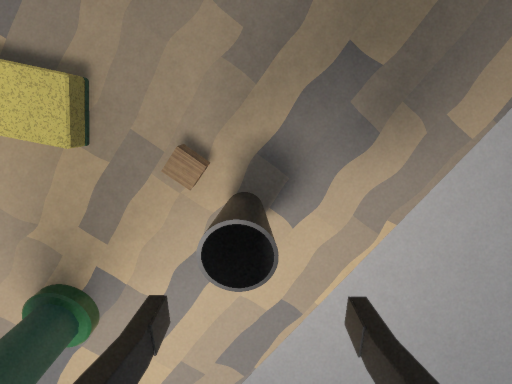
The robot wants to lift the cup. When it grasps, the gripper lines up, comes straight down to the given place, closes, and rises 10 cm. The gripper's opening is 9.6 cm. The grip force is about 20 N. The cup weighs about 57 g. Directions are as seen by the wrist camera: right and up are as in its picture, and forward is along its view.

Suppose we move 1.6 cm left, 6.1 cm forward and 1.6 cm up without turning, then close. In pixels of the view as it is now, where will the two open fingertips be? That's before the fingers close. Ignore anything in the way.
[177, 251] and [297, 252]

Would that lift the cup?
Yes
